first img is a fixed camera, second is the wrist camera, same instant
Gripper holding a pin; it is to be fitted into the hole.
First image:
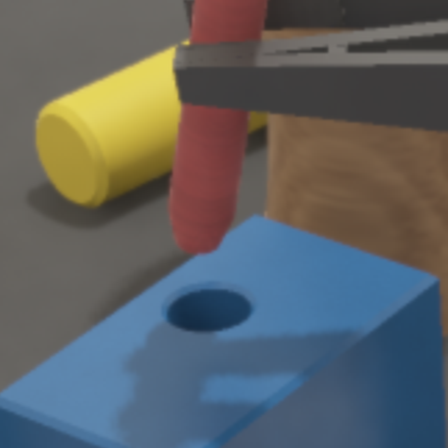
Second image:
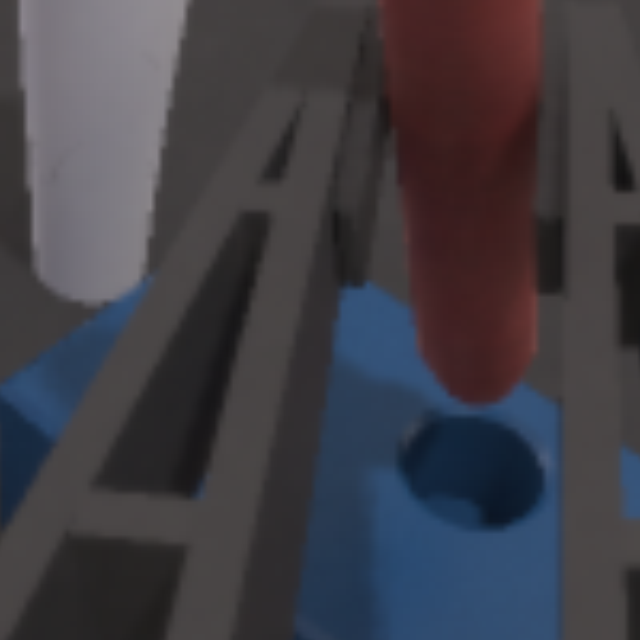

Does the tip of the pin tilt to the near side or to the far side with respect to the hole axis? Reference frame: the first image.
far side
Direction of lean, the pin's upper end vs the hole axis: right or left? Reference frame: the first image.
right
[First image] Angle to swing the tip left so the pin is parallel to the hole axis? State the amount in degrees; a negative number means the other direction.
-10
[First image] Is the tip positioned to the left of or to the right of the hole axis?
left
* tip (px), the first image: (197, 238)
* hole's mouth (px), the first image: (208, 306)
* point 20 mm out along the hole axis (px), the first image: (199, 210)
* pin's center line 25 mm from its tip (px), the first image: (212, 131)
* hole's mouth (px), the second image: (475, 465)
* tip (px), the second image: (479, 369)
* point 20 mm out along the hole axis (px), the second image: (511, 349)
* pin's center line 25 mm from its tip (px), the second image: (471, 236)
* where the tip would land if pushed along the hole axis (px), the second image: (452, 459)
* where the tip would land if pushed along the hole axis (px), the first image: (204, 313)
